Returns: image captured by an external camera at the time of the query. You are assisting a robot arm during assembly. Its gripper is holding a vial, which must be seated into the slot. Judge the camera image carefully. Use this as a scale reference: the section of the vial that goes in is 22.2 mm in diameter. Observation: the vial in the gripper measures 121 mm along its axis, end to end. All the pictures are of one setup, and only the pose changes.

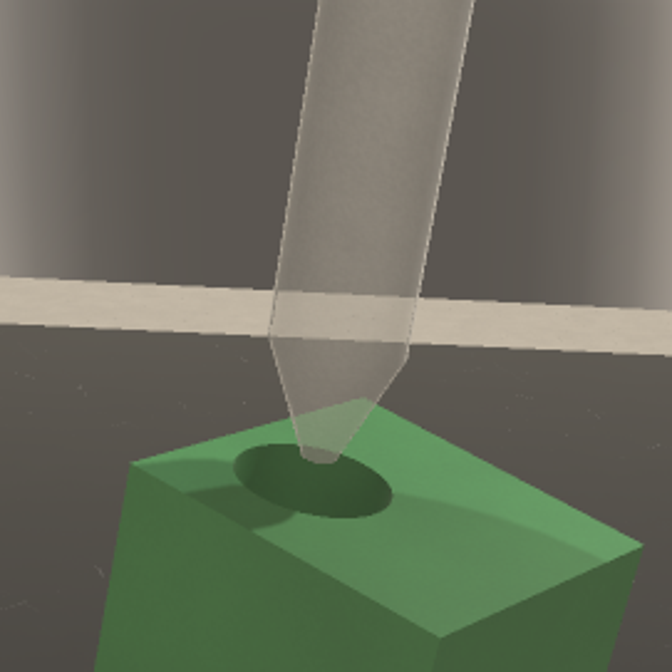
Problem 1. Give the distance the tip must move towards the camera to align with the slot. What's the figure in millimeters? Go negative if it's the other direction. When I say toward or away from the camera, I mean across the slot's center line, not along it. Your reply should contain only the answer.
1.0
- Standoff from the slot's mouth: 3.9 mm

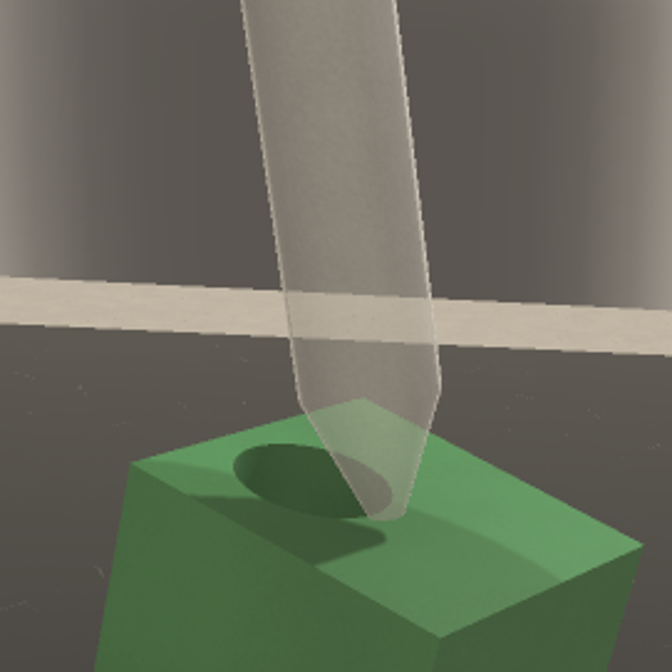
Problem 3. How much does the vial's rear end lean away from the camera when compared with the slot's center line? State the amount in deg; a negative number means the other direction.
9
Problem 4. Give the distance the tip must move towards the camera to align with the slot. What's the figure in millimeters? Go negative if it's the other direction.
-13.8
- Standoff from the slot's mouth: 3.2 mm

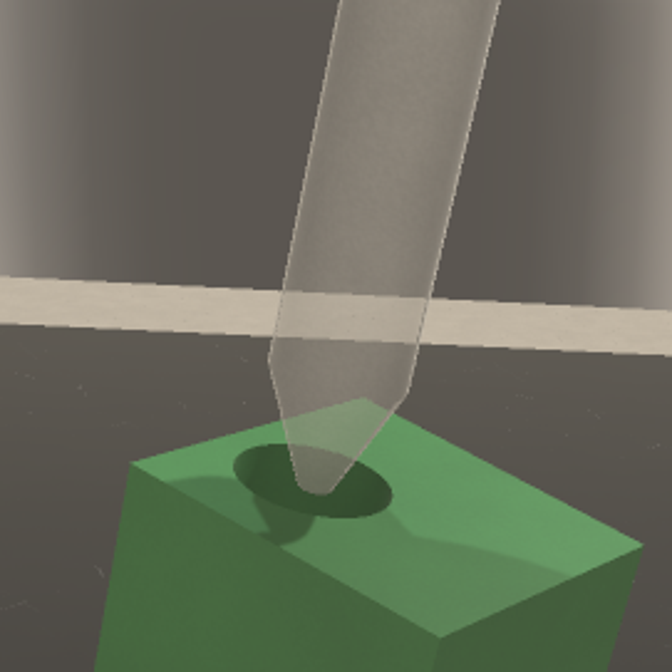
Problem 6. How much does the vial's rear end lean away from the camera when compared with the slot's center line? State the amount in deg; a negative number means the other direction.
0
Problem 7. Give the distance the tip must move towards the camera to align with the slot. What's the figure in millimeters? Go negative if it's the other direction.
-5.5
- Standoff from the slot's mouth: 1.5 mm

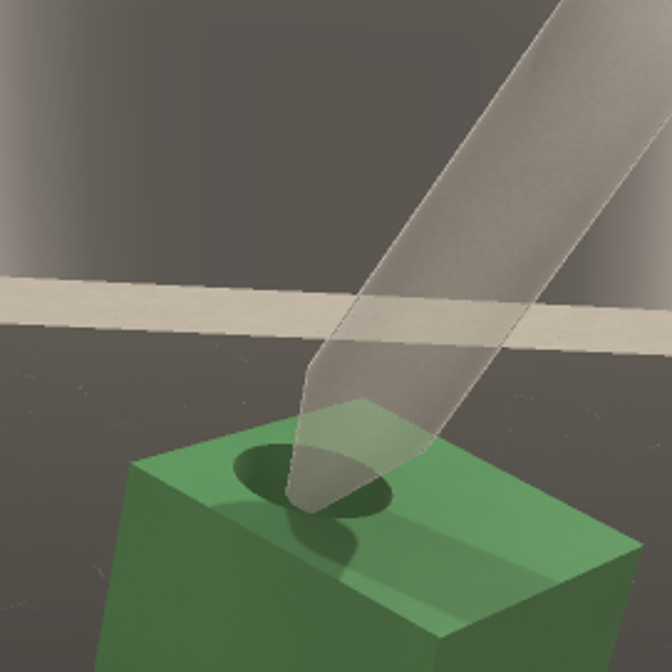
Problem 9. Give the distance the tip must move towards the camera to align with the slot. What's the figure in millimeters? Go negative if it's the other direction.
-11.3
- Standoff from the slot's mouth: 1.1 mm

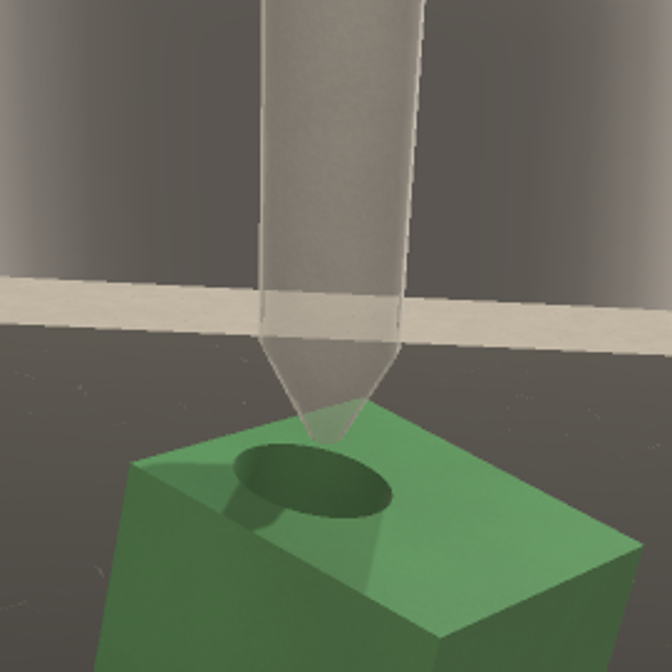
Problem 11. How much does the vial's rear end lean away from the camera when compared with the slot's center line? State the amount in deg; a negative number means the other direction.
-17
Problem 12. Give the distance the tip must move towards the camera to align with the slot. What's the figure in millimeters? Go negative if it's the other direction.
5.3
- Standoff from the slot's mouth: 6.4 mm

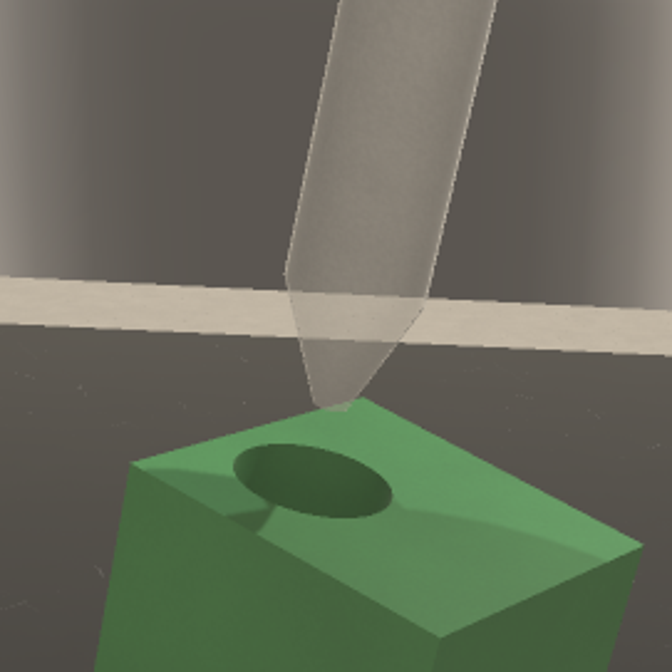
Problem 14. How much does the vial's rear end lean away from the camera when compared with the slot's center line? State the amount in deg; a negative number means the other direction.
0
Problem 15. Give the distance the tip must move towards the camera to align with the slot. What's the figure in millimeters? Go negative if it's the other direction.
0.0
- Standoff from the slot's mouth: 13.8 mm

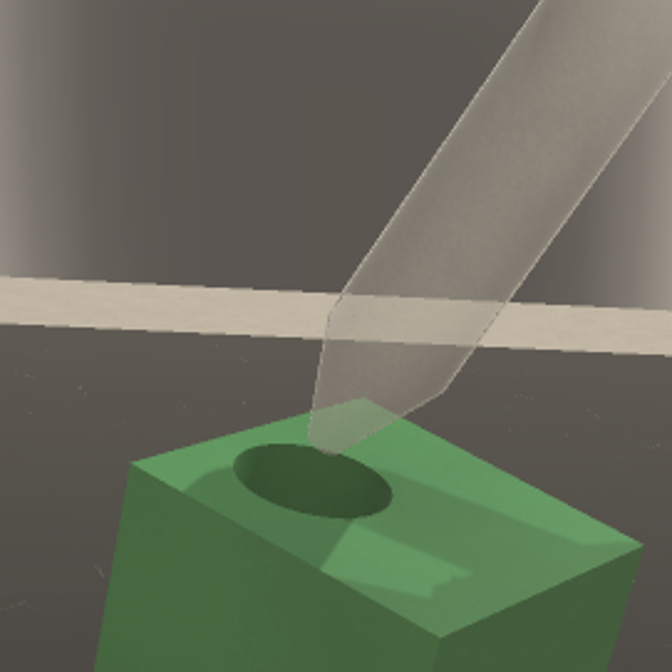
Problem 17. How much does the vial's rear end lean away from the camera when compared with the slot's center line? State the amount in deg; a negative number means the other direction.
0
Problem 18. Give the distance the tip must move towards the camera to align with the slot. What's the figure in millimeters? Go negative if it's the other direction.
3.3
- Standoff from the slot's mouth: 5.1 mm

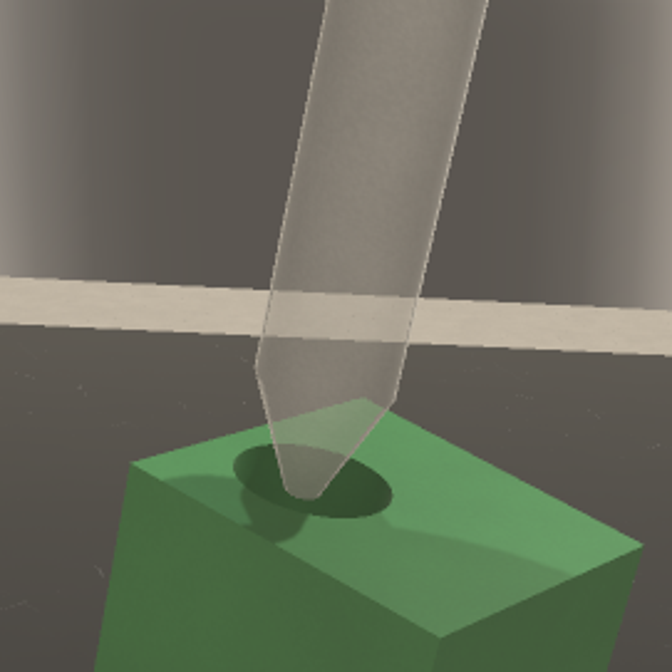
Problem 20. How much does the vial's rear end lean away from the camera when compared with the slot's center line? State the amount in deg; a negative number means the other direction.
-2
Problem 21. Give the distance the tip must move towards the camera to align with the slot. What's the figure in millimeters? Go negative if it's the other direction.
-5.7
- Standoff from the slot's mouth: 0.2 mm
